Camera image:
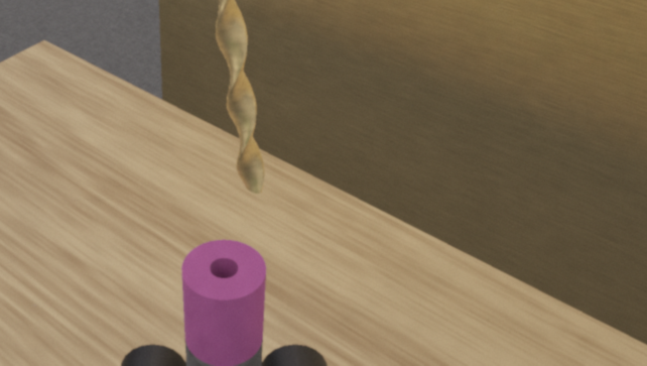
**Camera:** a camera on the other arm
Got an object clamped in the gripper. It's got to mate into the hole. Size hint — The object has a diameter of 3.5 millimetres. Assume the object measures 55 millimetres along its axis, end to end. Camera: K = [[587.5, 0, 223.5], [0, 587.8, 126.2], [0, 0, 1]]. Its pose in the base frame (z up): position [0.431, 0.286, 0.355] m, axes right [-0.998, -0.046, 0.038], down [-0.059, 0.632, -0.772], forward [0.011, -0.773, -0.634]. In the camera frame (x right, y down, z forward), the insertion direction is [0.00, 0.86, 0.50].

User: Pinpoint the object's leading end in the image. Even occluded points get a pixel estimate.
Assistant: (253, 187)
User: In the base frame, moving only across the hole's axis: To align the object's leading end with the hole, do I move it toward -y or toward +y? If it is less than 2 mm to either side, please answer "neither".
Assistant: -y
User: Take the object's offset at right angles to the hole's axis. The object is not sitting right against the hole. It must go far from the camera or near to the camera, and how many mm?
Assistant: Far from the camera, by 8 mm.
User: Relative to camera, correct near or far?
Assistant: Far
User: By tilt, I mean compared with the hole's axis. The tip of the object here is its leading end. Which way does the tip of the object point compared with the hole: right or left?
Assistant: Right
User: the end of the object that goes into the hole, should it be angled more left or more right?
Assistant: left
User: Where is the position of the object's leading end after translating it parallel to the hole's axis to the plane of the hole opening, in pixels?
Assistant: (249, 305)
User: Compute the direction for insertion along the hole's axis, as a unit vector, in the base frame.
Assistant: [-0.05, 0.16, -0.99]
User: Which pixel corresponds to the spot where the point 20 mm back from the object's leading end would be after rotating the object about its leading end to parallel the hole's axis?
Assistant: (257, 38)
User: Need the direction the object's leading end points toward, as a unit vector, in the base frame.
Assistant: [-0.19, 0.18, -0.97]
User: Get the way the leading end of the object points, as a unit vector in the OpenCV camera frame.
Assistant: [0.14, 0.87, 0.47]
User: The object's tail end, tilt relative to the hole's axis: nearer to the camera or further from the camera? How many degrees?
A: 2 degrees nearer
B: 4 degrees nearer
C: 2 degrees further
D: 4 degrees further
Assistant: C
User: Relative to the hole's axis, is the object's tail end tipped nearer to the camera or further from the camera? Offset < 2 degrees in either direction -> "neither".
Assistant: neither
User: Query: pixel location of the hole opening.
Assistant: (223, 267)
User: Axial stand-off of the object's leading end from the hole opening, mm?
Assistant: 21 mm
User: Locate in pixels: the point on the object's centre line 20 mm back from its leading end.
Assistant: (231, 37)
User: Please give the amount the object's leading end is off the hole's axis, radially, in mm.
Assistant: 8 mm
